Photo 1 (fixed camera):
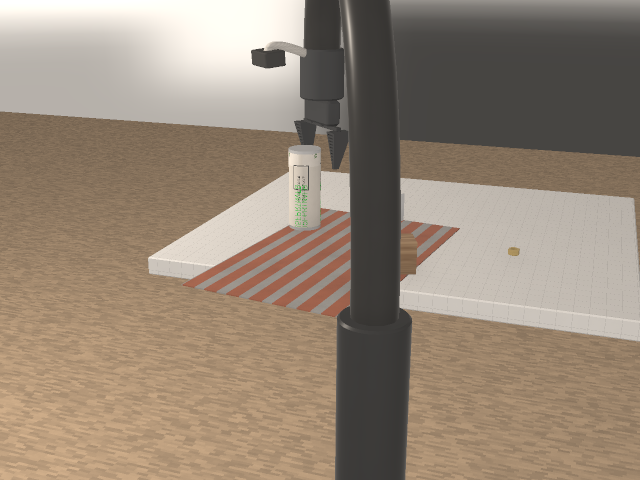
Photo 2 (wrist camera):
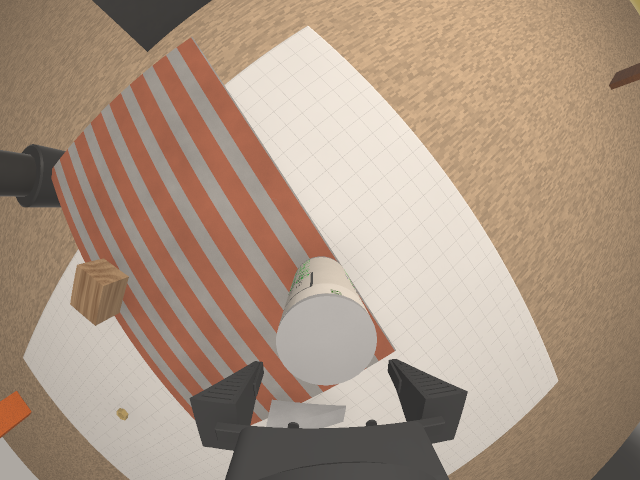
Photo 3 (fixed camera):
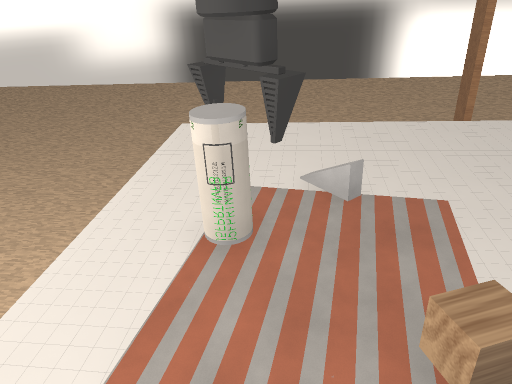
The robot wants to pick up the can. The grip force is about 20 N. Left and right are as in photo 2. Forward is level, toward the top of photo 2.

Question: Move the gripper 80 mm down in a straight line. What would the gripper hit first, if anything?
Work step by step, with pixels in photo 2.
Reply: Path of the gripper's tip: (326, 368) to (322, 323)
Height above the table: 104 mm to 24 mm
After 36 mm, the body of the gripper hits the can at (327, 384).
Answer: The can
